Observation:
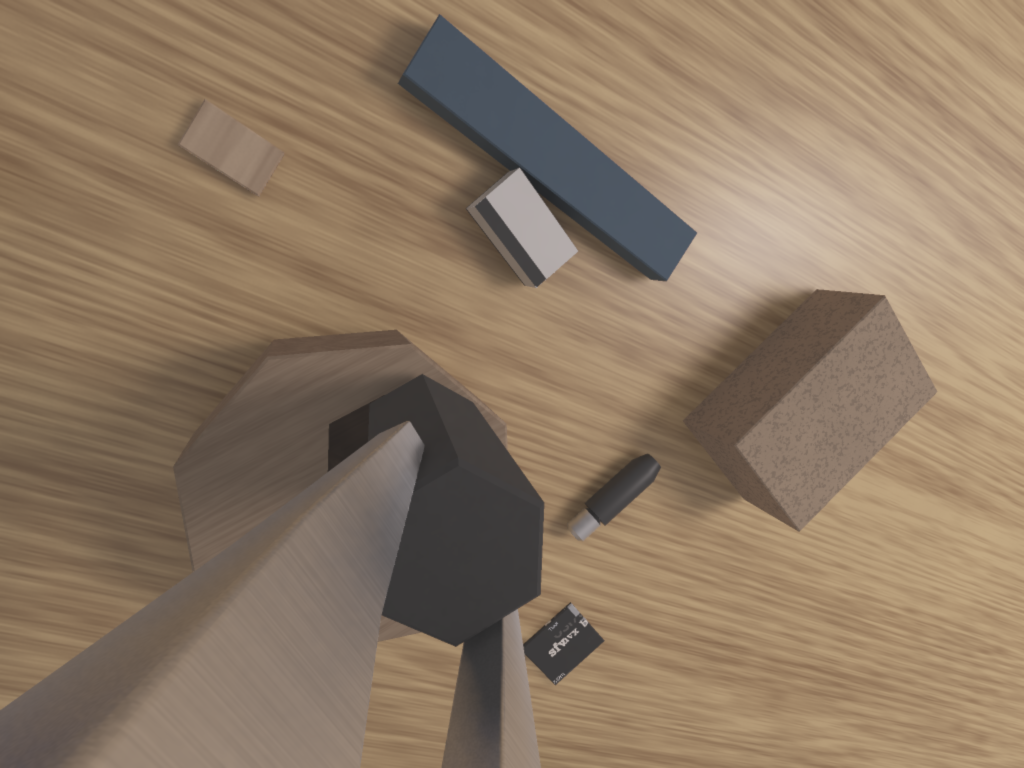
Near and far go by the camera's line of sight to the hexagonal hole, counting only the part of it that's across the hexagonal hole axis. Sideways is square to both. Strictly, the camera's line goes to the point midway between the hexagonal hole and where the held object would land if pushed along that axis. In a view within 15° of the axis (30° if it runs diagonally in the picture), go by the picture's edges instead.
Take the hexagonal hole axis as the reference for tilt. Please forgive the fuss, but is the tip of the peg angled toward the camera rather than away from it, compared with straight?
No
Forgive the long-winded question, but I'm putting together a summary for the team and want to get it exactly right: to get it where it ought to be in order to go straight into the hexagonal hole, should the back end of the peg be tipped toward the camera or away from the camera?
Away
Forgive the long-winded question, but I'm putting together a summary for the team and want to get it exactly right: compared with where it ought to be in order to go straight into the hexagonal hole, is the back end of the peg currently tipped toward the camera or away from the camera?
Toward
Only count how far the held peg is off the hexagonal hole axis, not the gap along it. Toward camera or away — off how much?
2.1 mm toward the camera.
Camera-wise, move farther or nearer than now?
Farther
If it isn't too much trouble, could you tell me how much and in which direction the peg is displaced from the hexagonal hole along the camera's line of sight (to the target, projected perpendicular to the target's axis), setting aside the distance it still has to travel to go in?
2.1 mm toward the camera
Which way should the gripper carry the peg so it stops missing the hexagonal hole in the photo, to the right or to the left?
It should carry it to the left.
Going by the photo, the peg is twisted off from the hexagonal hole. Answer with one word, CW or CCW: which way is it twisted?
CCW
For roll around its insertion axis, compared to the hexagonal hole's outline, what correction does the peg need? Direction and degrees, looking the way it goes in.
Clockwise 3.0°
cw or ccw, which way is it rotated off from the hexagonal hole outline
ccw
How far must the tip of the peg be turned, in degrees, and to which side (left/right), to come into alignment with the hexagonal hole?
4.3 degrees, left
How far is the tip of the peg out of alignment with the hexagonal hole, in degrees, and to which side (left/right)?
4.3 degrees, right
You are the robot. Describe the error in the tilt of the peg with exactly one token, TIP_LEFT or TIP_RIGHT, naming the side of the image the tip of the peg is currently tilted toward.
TIP_RIGHT
